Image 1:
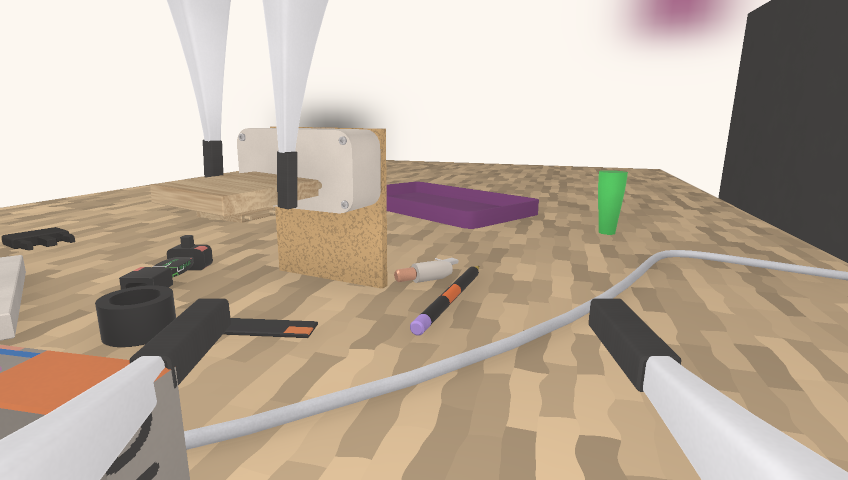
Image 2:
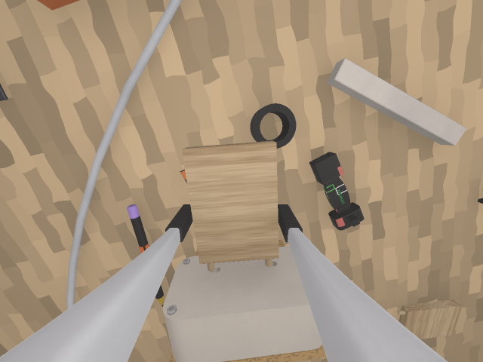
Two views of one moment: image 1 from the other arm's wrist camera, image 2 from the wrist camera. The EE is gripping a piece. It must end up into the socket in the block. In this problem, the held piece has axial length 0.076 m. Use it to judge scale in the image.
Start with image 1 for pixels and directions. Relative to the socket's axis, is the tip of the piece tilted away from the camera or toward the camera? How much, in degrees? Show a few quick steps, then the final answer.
Tip at (295,181)
50 mm back along its center line: (229,192)
If it were straight, that would be at (229,192)
The difference has a component of 0.0 px toward the camera
At about 1.42 px/mm, that's 0.0 / 1.42 = 0.0 mm
Its tail end leans asin(0.0 / 50) = 0° that way
Final answer: 0 degrees
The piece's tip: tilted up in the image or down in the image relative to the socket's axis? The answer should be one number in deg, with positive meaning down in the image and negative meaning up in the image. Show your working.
Tip at (295,181)
50 mm back along its center line: (229,192)
If it were straight, that would be at (229,192)
The difference has a component of 0.0 px down in the image
At about 2.02 px/mm, that's 0.0 / 2.02 = 0.0 mm
Its tail end leans asin(0.0 / 50) = 0° that way
Final answer: 0
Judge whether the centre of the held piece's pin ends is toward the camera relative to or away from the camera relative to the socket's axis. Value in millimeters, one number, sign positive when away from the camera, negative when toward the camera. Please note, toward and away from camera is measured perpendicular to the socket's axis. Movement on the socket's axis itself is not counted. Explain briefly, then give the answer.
Image 1: tip at (295,181), socket at (291,182)
Image 2: tip at (240,267), socket at (244,266)
Let g be the gap along the axis, d the offset away from image 1's camera, and s the offset downward in image 1
s ≈ -0.1 mm
In image 1 it looks -2.0 mm out along the axis: 0.66 g + 0.75 d = -2.0
In image 2 it looks -2.7 mm across the axis (right is positive): 0.98 d - 0.22 s = -2.7
Solving: g = 0.1 mm, d = -2.8 mm
Final answer: -2.8
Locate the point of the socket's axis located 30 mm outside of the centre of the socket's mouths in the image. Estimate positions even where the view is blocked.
(254,188)
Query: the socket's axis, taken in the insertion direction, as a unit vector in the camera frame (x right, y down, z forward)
[0.43, -0.22, 0.88]
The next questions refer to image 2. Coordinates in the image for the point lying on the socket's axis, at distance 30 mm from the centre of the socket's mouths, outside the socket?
(241,223)
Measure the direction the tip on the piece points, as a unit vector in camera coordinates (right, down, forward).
[0.07, 0.96, 0.27]
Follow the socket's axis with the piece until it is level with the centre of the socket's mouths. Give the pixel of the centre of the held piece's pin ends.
(240,267)
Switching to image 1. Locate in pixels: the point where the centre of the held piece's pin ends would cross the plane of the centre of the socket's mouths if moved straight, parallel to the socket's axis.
(295,181)
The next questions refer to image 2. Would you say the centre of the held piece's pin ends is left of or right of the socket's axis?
Left
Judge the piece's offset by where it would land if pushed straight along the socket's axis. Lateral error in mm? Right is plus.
-2.8 mm
